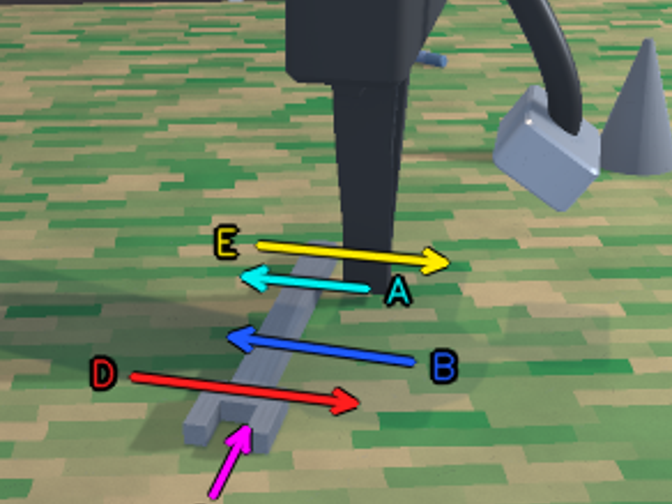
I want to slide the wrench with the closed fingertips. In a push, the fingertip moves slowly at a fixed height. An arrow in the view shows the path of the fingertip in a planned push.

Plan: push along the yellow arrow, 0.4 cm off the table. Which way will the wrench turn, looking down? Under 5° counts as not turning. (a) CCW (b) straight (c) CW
c
